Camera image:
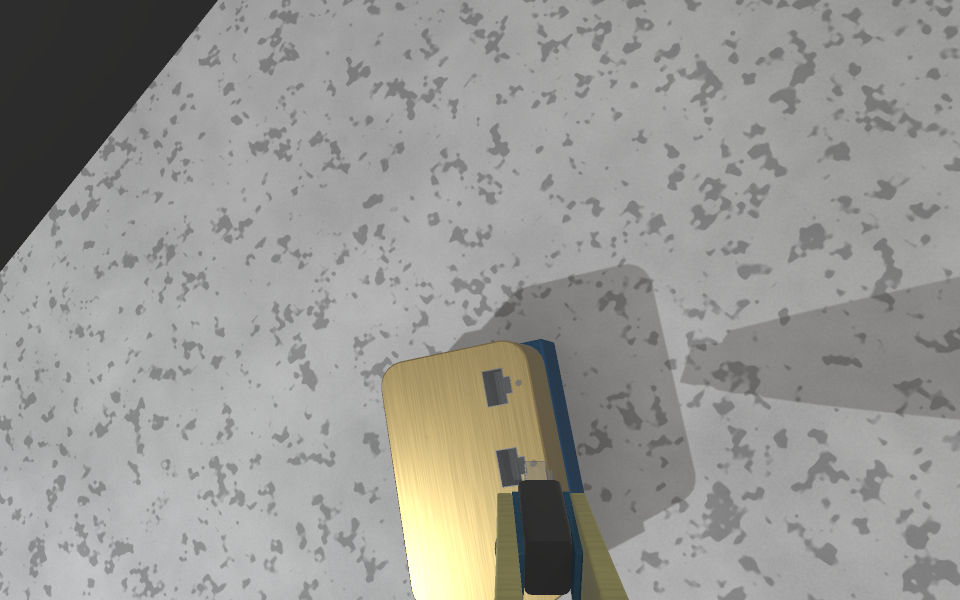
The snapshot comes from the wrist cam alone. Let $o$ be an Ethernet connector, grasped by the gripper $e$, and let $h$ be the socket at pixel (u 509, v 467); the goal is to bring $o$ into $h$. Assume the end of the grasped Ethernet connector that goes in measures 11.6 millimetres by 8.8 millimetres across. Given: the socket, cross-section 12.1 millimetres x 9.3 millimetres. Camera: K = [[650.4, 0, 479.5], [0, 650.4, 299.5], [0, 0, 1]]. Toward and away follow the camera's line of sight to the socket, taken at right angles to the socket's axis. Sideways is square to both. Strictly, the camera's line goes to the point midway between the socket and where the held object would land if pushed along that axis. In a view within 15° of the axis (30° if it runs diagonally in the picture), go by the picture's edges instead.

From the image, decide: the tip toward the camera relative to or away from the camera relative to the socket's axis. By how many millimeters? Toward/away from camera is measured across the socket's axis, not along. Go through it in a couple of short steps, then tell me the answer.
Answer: Tip at [534, 476], socket at [509, 467]
Gap along the axis ≈ 11.4 mm
Pushed straight in, it lands at [542, 472]
Its miss has a component of 26.4 px toward the camera
Scale that way ≈ 2.87 px/mm
Offset = 26.4 / 2.87 = 9.2 mm
Final answer: toward, 9.2 mm
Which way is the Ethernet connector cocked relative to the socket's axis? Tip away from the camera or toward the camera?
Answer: away
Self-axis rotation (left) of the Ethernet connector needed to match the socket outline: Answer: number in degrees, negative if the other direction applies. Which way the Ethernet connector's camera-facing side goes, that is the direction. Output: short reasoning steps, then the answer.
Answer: Across its tip, its midline runs from [520, 476] to [548, 476]
Matched to the socket, that would run from [521, 479] to [548, 473]
So it's rolled about 14° right
Final answer: 14
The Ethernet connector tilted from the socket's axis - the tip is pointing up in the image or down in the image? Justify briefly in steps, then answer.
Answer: Tip at [534, 476]
30 mm back along its center line: [543, 537]
If it were straight, that would be at [511, 492]
The difference has a component of 55.7 px down in the image
At about 3.83 px/mm, that's 55.7 / 3.83 = 14.5 mm
Its tail end leans asin(14.5 / 30) = 29° that way, so its tip points up in the image
Final answer: up
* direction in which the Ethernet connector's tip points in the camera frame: [0.00, -0.29, 0.96]
